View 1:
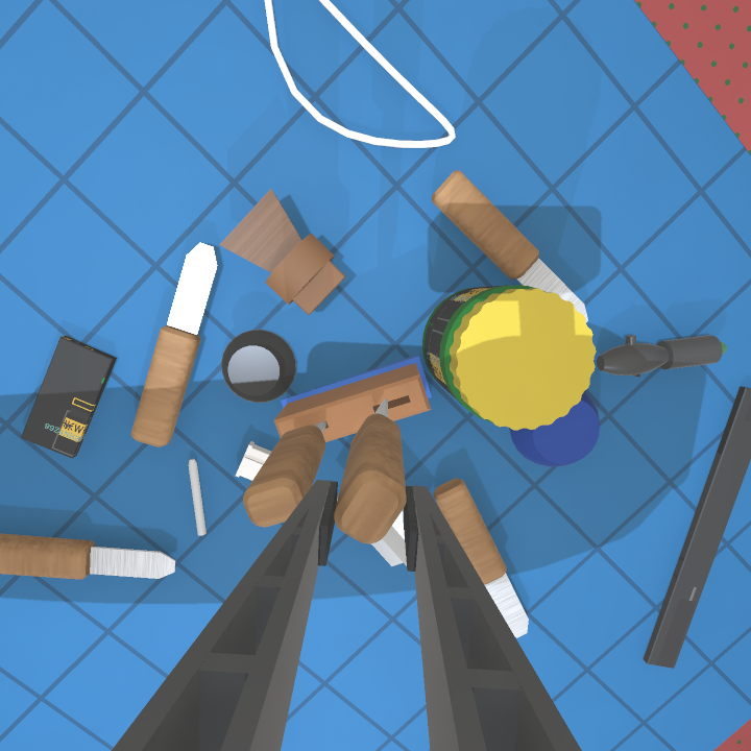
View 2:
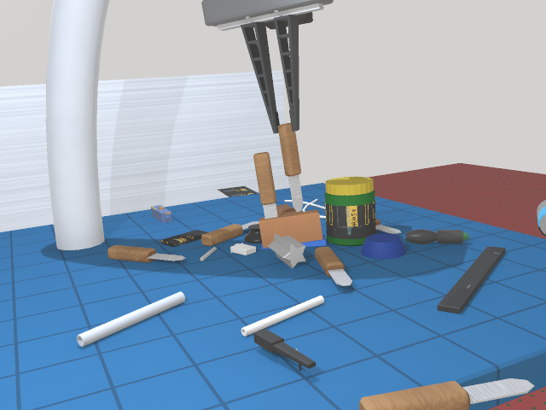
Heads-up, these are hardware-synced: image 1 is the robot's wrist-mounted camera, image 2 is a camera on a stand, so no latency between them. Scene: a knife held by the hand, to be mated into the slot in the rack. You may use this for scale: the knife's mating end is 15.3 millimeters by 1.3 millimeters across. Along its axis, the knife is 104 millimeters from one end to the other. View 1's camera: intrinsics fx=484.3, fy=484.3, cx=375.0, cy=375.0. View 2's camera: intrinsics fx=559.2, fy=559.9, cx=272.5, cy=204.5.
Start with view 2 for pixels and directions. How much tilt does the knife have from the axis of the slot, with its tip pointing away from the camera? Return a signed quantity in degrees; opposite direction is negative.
-1
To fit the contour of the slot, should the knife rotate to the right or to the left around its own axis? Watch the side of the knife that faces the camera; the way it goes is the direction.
Left
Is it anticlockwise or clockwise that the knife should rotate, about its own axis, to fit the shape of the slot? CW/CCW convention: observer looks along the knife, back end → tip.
Clockwise
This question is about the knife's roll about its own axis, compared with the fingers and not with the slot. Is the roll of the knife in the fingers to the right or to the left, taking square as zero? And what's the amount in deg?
Left, 29°
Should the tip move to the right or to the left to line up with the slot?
Right
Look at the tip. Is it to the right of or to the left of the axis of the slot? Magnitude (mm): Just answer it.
Left, 6.4 mm
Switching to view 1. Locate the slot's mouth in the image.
(391, 404)
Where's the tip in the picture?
(378, 409)
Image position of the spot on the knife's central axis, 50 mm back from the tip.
(375, 443)
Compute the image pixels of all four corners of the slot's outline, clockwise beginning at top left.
(372, 406), (408, 395), (410, 402), (374, 413)
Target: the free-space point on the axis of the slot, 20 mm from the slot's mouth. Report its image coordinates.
(392, 416)
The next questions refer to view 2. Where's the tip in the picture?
(299, 211)
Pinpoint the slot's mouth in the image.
(304, 212)
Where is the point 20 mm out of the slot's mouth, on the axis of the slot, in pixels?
(302, 196)
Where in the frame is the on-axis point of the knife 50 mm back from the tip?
(292, 170)
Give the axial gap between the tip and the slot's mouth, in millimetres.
2.5 mm
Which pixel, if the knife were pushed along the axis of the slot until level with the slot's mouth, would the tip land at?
(299, 213)
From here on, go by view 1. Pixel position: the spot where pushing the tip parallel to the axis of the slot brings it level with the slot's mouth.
(378, 407)
